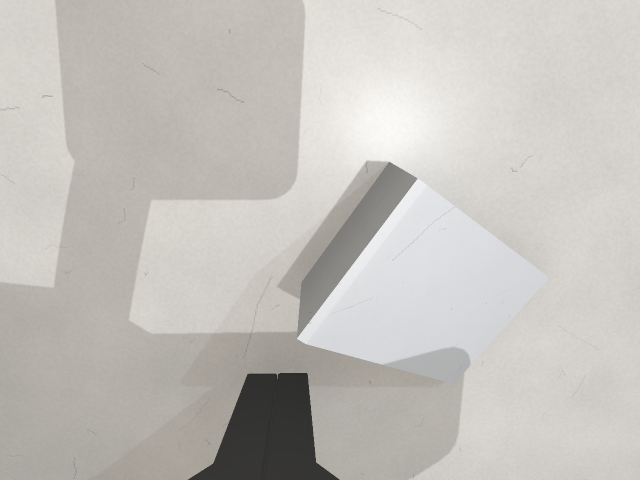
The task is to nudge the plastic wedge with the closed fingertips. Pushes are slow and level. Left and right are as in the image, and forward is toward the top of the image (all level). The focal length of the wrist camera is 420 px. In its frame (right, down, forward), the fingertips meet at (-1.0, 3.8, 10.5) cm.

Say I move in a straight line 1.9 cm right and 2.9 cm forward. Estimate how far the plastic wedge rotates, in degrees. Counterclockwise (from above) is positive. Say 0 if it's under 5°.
-13

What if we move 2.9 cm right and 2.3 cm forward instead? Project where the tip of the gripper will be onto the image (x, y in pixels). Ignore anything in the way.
(398, 304)

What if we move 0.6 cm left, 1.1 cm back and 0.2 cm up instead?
(253, 434)

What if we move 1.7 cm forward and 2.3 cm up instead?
(264, 389)

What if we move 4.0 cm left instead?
(117, 391)

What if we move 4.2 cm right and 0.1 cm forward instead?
(446, 387)
